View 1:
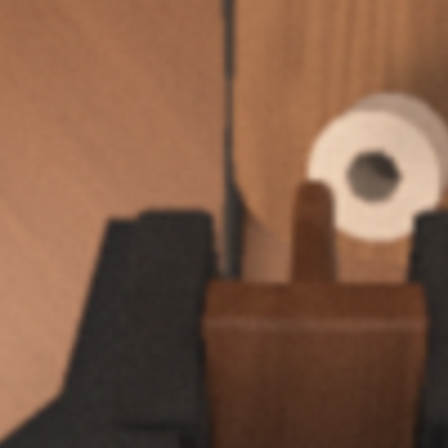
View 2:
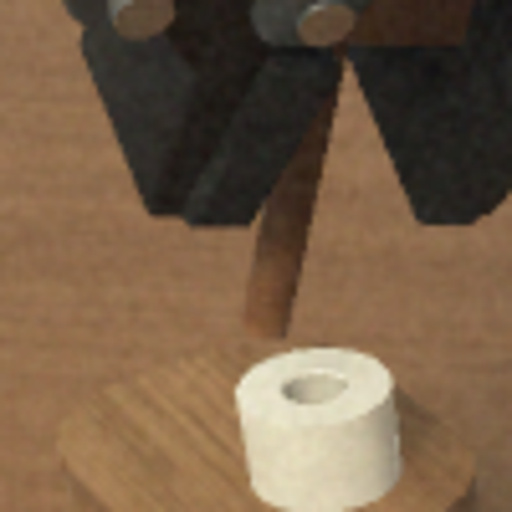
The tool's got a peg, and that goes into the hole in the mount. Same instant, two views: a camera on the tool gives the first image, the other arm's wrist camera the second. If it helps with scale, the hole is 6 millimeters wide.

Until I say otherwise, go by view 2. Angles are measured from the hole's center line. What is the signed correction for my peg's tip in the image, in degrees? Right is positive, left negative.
19°

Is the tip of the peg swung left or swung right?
It's swung left.

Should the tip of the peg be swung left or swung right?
It should be swung right.

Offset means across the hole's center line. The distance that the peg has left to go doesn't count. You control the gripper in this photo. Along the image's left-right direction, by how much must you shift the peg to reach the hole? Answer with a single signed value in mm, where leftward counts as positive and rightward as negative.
-3.8 mm

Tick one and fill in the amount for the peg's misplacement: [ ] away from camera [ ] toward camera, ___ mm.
Toward camera, 2.5 mm
